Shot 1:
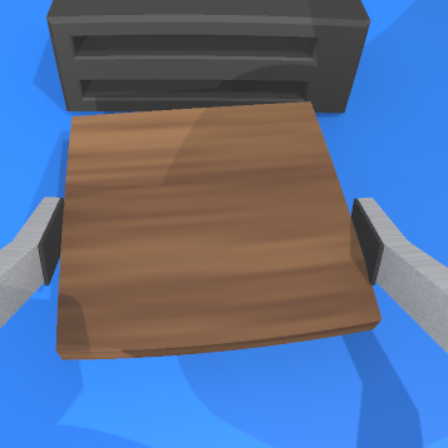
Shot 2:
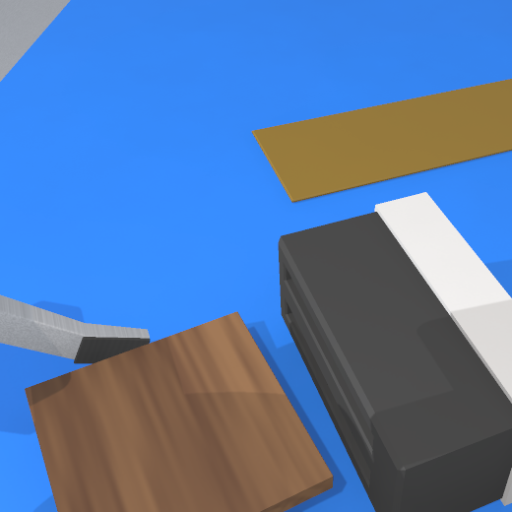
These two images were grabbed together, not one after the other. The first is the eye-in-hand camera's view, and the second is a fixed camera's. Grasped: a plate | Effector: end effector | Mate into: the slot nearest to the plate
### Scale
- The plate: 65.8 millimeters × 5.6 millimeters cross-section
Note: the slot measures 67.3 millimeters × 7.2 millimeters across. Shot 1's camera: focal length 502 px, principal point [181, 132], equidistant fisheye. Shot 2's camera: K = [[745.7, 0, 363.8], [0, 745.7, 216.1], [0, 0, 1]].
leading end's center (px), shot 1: [193, 115]
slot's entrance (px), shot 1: [193, 90]
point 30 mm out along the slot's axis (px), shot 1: [193, 169]
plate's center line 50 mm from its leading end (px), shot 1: [215, 281]
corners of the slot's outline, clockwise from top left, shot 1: [79, 81], [307, 82], [303, 100], [83, 99]
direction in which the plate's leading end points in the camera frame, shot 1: [-0.08, -0.73, 0.68]
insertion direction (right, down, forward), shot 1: [0.02, -0.73, 0.68]
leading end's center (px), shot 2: [281, 391]
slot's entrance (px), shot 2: [322, 383]
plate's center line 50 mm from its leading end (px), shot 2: [109, 463]
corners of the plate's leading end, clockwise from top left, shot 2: [237, 311], [333, 475], [333, 487], [238, 323]
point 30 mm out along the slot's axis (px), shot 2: [226, 415]
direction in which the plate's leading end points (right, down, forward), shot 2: [0.87, -0.29, 0.40]
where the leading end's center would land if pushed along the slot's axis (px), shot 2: [322, 377]
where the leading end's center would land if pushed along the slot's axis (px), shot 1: [193, 83]
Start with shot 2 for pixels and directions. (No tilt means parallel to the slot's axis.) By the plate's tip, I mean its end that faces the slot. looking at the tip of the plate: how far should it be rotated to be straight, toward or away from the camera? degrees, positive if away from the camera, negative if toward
-3°
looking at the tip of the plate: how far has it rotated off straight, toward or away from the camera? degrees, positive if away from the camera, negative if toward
+3°
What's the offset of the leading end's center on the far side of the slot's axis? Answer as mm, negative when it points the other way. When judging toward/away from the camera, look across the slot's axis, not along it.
-2.1
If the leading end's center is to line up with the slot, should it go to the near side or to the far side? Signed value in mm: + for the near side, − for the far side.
-2.1
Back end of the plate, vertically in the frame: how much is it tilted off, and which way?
4°, down
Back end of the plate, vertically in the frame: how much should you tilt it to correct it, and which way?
4°, up
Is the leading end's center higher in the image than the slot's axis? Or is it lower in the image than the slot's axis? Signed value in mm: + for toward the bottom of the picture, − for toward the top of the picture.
-1.7
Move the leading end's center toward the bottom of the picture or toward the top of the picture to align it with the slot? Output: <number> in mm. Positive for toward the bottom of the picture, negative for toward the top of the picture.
1.7
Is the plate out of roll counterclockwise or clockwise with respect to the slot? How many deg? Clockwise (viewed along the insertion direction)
0°
